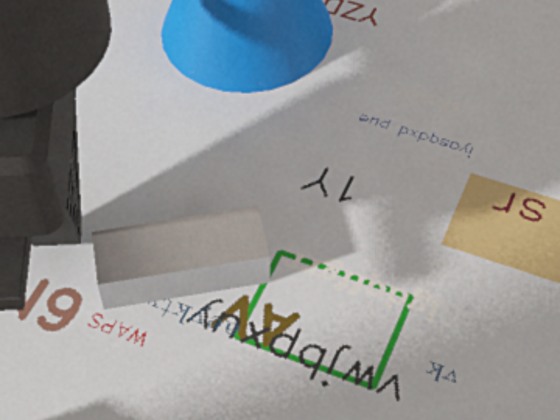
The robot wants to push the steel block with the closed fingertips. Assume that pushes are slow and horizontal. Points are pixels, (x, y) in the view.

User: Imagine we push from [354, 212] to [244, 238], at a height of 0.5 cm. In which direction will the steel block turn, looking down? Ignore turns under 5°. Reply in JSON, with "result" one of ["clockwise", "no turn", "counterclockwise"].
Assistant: {"result": "no turn"}
